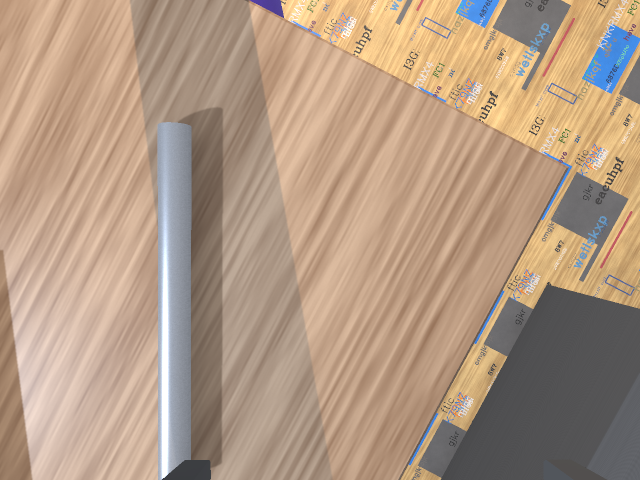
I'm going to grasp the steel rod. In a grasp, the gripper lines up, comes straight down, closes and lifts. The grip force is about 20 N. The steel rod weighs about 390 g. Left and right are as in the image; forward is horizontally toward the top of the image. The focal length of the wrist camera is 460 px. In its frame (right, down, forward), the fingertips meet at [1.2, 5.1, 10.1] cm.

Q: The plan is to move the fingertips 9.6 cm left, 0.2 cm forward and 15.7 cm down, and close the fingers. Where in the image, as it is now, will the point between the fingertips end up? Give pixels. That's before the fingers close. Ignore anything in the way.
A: [176, 317]

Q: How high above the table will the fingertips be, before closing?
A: 0.7 cm

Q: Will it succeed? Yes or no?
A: Yes

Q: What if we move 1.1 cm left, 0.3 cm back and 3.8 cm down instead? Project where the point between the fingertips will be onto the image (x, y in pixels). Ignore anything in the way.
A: [325, 413]

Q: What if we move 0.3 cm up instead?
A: [377, 476]
